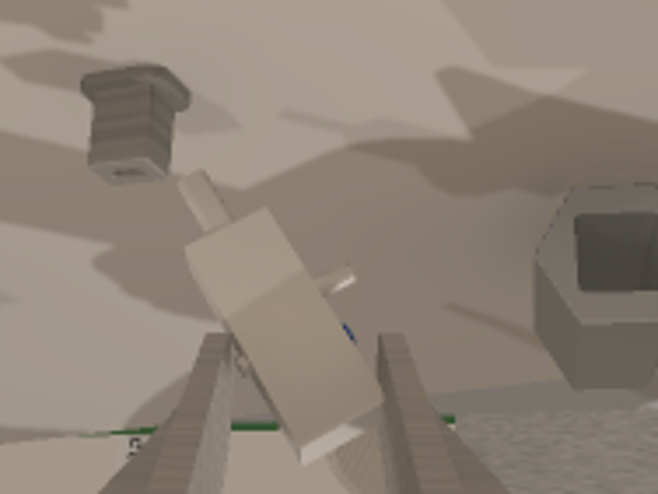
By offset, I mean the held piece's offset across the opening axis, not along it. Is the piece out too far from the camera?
No
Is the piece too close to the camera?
Yes.
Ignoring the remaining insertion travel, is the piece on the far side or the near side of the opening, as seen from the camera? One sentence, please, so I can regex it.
It is on the near side.
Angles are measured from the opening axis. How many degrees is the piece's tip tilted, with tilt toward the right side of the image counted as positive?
-29°
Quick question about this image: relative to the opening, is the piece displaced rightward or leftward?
It's displaced rightward.
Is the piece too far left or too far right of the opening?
right
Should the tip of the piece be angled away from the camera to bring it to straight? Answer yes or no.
no
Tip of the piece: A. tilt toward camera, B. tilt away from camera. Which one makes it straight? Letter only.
A
